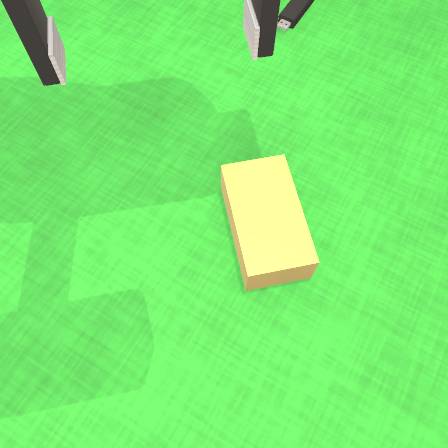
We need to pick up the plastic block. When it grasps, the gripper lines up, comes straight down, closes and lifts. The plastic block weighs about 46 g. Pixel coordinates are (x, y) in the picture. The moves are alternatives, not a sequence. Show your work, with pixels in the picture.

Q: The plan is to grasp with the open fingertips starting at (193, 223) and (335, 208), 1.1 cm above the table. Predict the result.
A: Way in: clear.
The fingers overlap it by 1.2 cm from their tips.
Width at the pads: 3.6 cm
Once gripped, the pads press on it head-on.
Weight: about 46 g
Center of mass: (265, 221), 0.3 cm horizontally from the middle of where it's gripped
The pads can hold that.
Answer: It's held firmly, and lifts cleanly.

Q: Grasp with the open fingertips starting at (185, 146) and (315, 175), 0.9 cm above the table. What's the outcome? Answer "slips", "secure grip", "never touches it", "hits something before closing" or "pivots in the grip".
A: Way in: clear.
The fingers overlap it by 1.3 cm from their tips.
They meet a corner or a slope.
That's too steep for friction to hold.
Answer: slips

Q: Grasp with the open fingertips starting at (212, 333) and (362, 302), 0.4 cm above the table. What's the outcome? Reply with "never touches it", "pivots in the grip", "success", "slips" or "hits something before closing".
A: Way in: clear.
Between the pads: nothing. They close 0.8 cm to the side of it.
Answer: never touches it

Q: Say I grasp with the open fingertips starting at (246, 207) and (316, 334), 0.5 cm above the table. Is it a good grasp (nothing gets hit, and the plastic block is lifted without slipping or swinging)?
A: Way in: a finger hits the plastic block at (229, 197).
Answer: No

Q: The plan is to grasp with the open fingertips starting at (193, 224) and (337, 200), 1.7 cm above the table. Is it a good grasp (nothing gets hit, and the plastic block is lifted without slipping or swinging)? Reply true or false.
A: Way in: clear.
The fingers overlap it by 0.5 cm from their tips.
Width at the pads: 3.5 cm
Once gripped, the pads press on it head-on.
Weight: about 46 g
Center of mass: (265, 221), 0.2 cm horizontally from the middle of where it's gripped
The pads can hold that.
Answer: true
